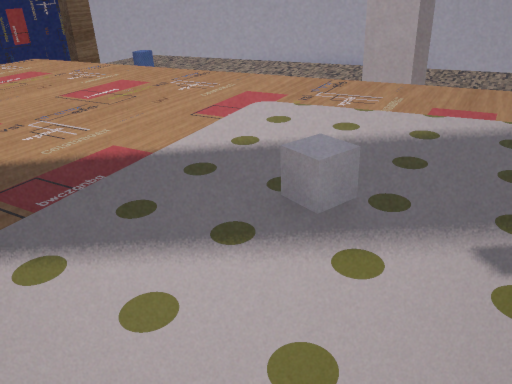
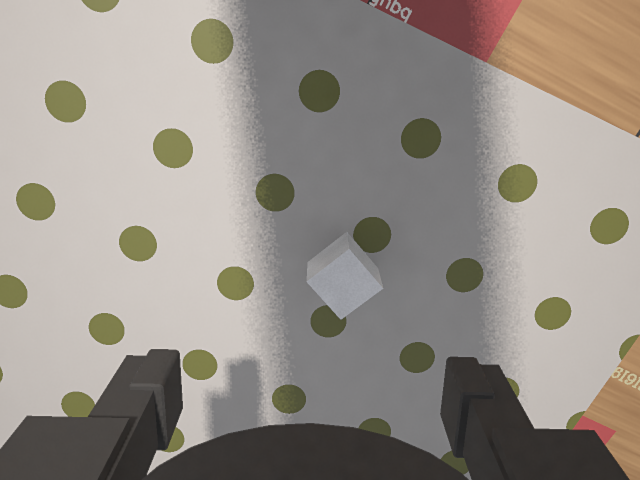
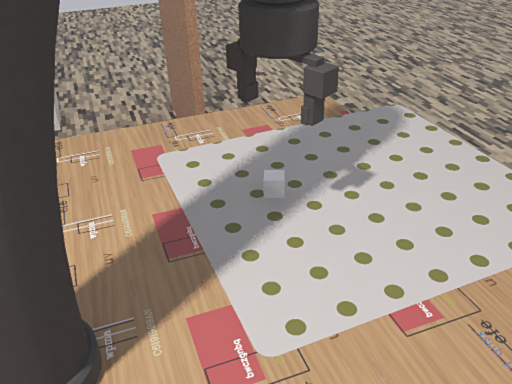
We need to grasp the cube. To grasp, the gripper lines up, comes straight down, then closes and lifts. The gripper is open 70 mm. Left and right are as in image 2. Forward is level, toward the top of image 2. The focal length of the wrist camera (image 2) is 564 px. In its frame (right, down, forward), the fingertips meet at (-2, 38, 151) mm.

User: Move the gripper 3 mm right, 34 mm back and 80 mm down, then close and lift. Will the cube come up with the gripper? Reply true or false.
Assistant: false

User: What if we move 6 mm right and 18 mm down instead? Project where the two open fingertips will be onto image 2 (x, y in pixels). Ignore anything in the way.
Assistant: (216, 346) and (451, 352)

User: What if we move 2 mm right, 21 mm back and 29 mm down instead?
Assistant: (212, 386) and (425, 391)
